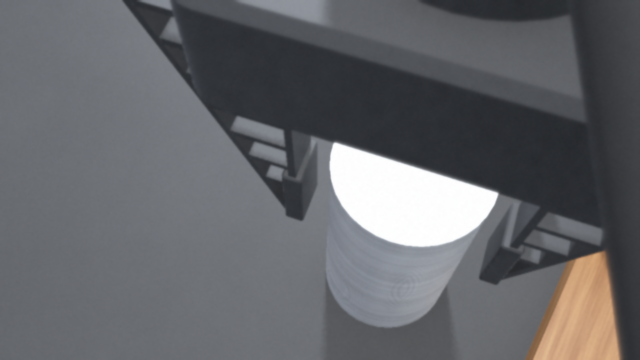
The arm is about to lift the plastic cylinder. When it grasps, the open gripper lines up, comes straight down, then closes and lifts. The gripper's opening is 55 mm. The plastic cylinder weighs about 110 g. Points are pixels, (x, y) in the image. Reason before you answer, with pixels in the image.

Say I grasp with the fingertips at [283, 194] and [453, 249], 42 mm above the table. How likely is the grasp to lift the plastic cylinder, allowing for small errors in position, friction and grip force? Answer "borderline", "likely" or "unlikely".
Way in: a finger hits the plastic cylinder at [478, 217].
Answer: unlikely
